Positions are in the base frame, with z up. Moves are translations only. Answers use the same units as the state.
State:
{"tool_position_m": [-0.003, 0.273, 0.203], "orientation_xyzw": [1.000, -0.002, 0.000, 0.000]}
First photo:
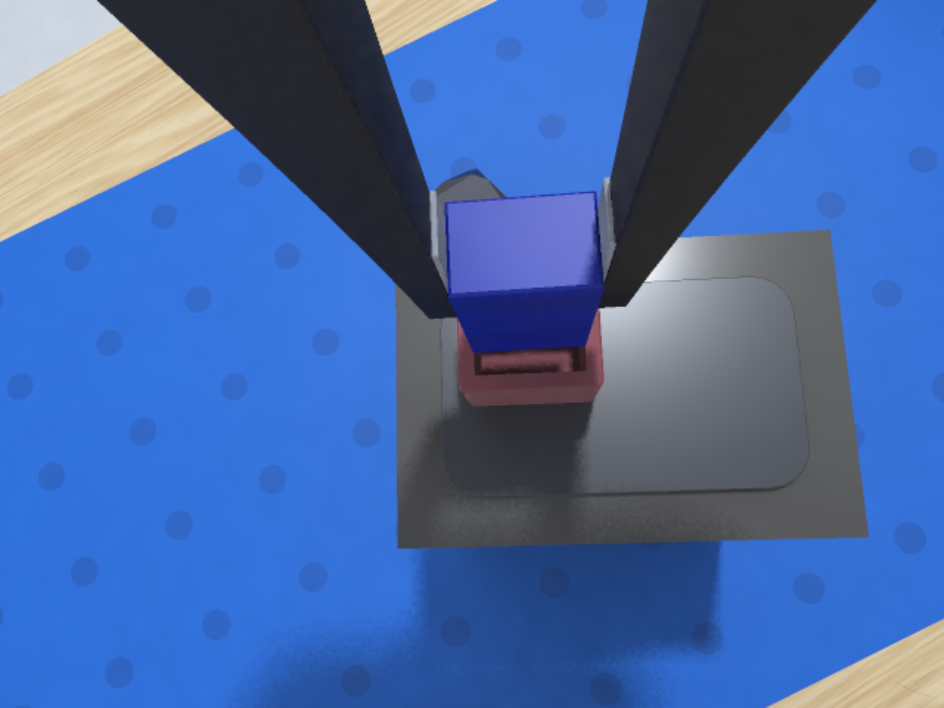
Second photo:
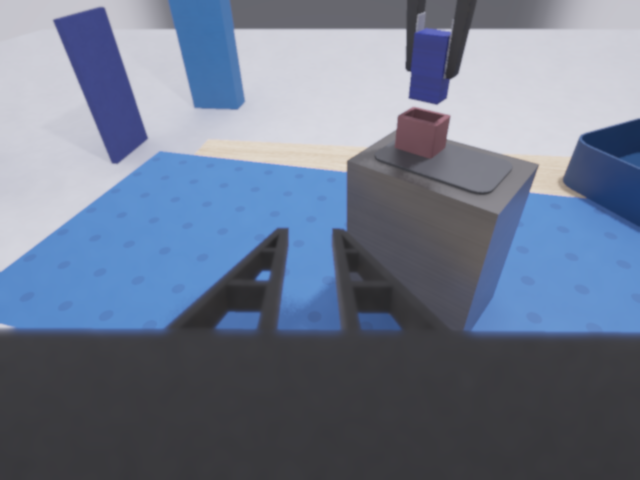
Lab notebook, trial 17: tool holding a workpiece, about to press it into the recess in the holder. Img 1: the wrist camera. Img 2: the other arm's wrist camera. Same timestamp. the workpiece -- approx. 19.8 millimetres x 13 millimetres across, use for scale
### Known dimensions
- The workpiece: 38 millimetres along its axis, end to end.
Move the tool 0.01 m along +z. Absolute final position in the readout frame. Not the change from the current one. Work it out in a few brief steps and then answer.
Now at [-0.003, 0.273, 0.203]
Move by [0.000, 0.000, 0.010]
x: -0.003 + 0.000 = -0.003
y: 0.273 + 0.000 = 0.273
z: 0.203 + 0.010 = 0.213
So: [-0.003, 0.273, 0.213]

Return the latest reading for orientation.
[1.000, -0.002, 0.000, 0.000]
